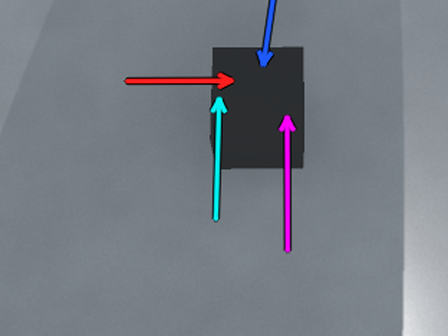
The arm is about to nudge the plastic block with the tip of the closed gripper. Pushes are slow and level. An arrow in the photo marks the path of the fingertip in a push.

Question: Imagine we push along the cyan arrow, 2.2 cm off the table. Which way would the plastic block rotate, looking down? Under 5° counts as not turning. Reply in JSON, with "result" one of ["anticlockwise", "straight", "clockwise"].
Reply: {"result": "clockwise"}
